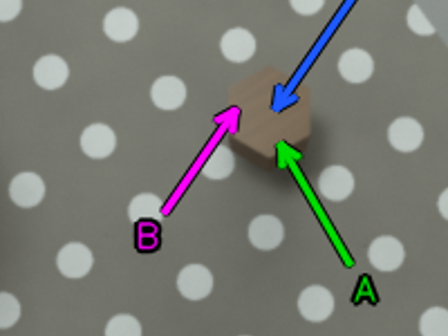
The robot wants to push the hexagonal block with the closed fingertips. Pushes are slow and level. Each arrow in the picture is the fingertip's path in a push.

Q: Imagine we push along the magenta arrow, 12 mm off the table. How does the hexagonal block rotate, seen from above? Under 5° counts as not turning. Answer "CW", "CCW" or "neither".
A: CW
